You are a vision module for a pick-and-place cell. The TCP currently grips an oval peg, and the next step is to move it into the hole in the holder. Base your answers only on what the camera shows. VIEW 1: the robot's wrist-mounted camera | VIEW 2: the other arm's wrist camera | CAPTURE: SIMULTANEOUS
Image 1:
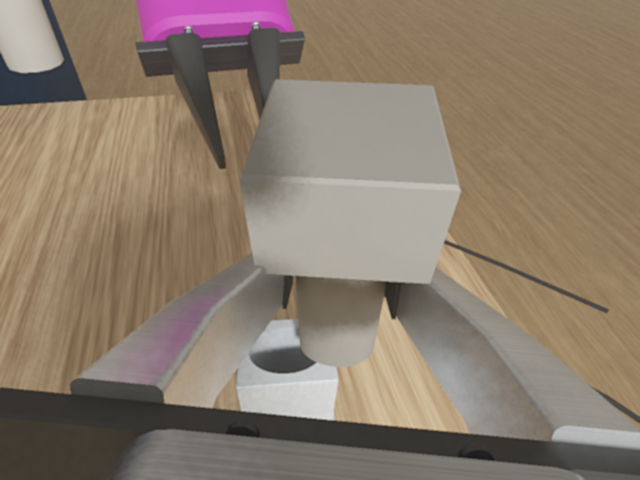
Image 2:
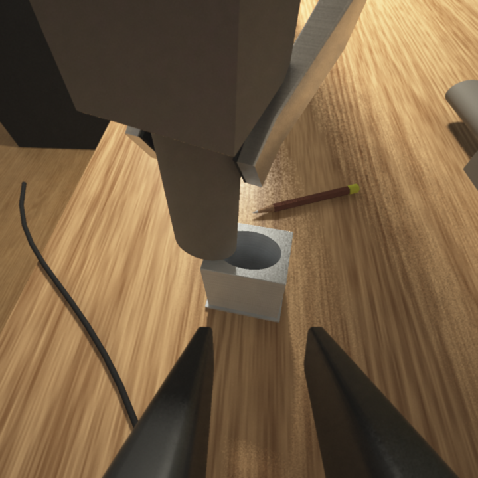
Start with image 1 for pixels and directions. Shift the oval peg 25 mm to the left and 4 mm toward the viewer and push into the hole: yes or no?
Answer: No. Swing the oval peg's rear end 2° to the right and 2° away from the viewer, pivoting on its lower end. Roll it 10° anticlockwise, as seen from its rear end. Then make that move, and slide it straight in.
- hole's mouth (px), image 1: [286, 349]
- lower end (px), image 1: [336, 342]
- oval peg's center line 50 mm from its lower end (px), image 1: [340, 283]
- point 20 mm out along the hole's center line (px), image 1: [285, 327]
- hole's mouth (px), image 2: [248, 249]
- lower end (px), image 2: [205, 240]
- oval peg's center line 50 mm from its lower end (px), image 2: [199, 174]
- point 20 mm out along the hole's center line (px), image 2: [249, 228]
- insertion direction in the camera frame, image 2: [0.01, 0.57, 0.82]
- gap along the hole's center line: 3 mm
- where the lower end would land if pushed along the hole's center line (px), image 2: [206, 242]
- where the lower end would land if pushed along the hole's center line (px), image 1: [336, 345]
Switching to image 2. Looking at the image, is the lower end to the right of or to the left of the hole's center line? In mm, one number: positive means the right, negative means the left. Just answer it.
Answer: -24
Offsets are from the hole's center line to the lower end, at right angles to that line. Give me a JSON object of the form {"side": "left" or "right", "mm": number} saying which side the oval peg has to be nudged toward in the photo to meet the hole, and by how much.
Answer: {"side": "right", "mm": 24}
